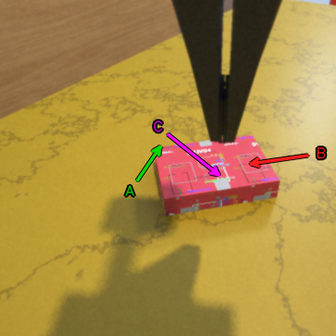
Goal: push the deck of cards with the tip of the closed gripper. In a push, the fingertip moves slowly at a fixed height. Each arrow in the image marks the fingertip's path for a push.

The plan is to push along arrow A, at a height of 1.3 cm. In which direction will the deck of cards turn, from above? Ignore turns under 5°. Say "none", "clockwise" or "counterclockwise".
clockwise
